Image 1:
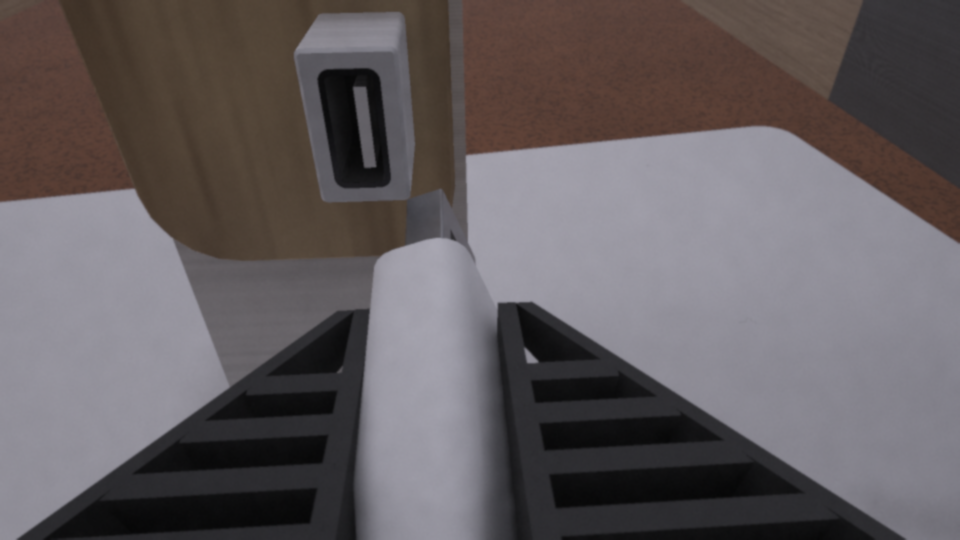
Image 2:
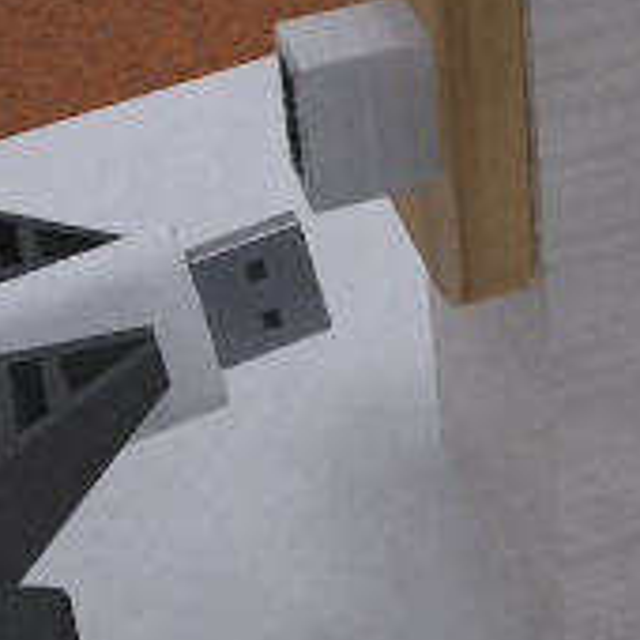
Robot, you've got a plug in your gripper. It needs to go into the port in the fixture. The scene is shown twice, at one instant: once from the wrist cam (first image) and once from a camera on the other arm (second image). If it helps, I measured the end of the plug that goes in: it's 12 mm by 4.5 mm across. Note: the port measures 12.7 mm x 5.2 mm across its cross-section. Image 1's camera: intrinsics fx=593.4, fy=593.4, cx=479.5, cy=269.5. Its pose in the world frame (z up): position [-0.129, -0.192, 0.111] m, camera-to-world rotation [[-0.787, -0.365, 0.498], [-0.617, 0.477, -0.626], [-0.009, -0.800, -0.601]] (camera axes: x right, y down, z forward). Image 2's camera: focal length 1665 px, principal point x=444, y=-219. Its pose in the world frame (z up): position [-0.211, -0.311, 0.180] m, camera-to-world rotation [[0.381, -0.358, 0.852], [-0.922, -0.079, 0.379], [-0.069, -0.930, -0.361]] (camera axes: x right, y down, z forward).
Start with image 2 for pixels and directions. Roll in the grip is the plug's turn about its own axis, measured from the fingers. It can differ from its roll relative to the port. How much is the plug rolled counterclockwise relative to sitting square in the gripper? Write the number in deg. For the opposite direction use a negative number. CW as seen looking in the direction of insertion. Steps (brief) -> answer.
Across its leading end, its midline runs from x=296, y=214 to x=329, y=321
Square in the fingers, that would run from x=300, y=222 to x=325, y=312
So it's rolled about 19° counterclockwise
So: 19

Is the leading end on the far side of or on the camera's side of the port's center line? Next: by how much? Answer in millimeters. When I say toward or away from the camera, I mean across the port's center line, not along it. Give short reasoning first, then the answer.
Image 2: leading end at x=313, y=268, port at x=292, y=118
Image 1: leading end at x=442, y=229, port at x=356, y=131
Let g be the gap along the axis, d the offset away from image 2's camera, and s the offset downward in image 2
s ≈ 15.4 mm
In image 2 it looks 1.2 mm out along the axis: 0.99 g + 0.15 d - 0.01 s = 1.2
In image 1 it looks 8.0 mm out along the axis: 0.42 g + 0.76 d + 0.5 s = 8.0
Solving: g = 1.4 mm, d = -0.4 mm
So: 0.4 mm to the camera's side

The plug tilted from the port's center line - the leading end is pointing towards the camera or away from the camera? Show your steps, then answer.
If it were straight, the plug would be seen about 82° from end-on
It's seen about 86° from end-on
Its back end leans 86 - 82 = 4° away from the camera, so its leading end points towards the camera
So: towards

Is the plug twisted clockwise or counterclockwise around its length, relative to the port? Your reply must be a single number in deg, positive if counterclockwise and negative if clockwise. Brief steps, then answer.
Across its leading end, its midline runs from x=296, y=214 to x=329, y=321
Matched to the port, that would run from x=300, y=222 to x=325, y=312
So it's rolled about 19° counterclockwise
So: 19

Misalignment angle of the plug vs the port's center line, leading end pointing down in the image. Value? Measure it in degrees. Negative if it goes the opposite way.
-6

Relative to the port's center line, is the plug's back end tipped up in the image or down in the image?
down
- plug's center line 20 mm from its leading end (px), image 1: x=445, y=360
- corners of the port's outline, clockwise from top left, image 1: x=323, y=76, x=372, y=74, x=385, y=181, x=341, y=183
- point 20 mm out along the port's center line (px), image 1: x=328, y=229
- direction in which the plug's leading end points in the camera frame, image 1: [-0.06, -0.70, 0.72]
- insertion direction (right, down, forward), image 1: [-0.05, -0.60, 0.80]
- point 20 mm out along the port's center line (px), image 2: x=104, y=163
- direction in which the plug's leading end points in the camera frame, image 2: [0.93, -0.30, 0.23]
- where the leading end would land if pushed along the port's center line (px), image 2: x=325, y=264
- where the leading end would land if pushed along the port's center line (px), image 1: x=442, y=223
